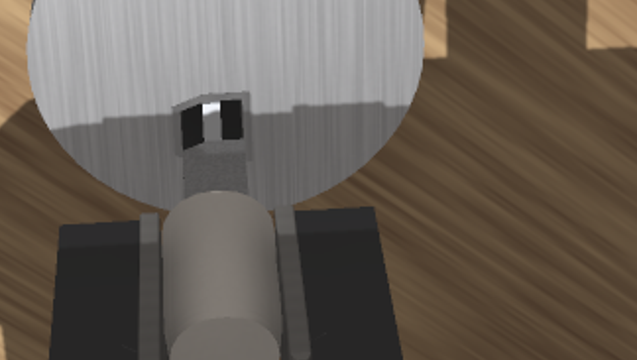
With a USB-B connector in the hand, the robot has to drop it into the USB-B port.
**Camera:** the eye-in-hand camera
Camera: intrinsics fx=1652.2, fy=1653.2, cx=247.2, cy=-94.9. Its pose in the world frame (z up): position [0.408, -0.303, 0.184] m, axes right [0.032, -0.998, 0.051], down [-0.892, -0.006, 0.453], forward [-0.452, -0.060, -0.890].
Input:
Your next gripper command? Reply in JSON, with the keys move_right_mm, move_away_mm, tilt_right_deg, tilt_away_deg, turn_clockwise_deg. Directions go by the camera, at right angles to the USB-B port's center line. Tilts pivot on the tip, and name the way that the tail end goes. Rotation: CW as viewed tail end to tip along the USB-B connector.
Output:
{"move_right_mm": 0.0, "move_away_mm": 0.0, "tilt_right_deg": 0, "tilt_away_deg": 0, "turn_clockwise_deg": 0}
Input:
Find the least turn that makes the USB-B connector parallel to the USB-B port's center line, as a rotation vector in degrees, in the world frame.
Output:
[0, 0, 0]
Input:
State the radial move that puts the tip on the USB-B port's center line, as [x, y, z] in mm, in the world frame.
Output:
[0.0, 0.0, 0.0]
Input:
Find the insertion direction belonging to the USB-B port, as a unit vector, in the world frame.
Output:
[0.00, 0.00, -1.00]
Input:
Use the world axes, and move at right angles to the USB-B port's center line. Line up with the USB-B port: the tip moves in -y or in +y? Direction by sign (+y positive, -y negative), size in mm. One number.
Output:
0.0
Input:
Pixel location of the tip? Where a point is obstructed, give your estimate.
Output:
(214, 167)
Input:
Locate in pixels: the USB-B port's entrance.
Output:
(212, 129)
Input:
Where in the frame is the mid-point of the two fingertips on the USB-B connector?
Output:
(220, 277)
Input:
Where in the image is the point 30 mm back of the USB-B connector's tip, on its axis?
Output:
(224, 341)
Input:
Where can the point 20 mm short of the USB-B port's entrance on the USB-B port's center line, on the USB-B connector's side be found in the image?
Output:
(218, 231)
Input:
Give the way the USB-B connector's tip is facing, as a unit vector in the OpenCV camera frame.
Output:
[-0.05, -0.45, 0.89]
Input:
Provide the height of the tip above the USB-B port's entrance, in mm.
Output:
7.8 mm
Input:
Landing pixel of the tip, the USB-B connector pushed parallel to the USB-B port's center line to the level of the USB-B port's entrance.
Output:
(212, 129)
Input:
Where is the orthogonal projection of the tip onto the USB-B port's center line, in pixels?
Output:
(214, 167)
